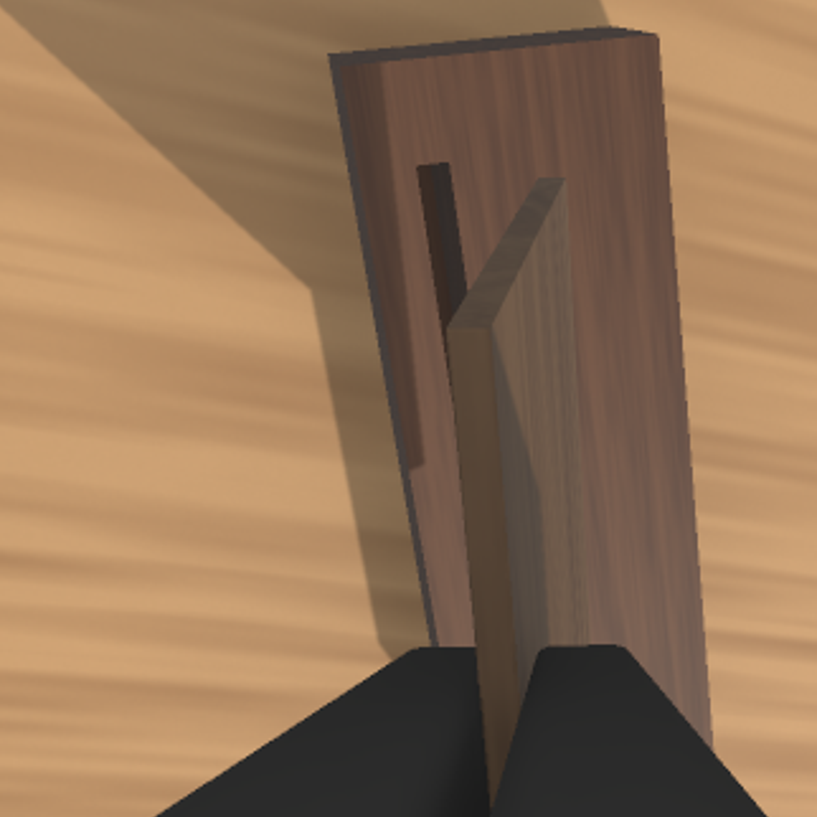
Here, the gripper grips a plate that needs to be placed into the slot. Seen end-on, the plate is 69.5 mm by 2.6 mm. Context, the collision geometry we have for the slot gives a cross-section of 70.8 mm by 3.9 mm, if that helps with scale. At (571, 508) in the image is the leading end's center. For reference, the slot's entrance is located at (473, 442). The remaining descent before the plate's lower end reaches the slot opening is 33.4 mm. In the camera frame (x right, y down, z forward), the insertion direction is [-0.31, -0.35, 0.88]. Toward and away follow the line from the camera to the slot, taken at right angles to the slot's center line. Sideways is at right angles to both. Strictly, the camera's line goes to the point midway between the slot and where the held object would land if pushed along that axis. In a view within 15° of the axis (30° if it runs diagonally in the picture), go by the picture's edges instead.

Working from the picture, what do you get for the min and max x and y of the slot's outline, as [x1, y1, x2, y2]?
[415, 161, 522, 680]

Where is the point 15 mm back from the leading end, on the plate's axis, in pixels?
(558, 573)

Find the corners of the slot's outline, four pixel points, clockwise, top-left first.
(415, 165), (449, 161), (522, 674), (494, 680)

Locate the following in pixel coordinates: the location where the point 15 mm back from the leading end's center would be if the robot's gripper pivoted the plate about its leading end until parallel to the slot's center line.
(607, 567)

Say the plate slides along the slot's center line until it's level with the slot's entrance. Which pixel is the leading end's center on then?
(512, 411)

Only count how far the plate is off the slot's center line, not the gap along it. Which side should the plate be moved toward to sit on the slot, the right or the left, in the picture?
left

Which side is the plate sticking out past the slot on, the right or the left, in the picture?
right

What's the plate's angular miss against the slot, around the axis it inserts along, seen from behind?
3 degrees clockwise

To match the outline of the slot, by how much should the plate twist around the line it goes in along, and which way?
Anticlockwise, 3°.

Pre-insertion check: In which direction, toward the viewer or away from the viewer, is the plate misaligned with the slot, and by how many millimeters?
Toward the viewer, 1.2 mm

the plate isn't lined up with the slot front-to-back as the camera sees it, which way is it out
forward, toward the camera

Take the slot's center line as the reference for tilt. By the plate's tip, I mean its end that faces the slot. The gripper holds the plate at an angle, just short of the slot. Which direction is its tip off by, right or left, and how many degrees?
Right, 17 degrees
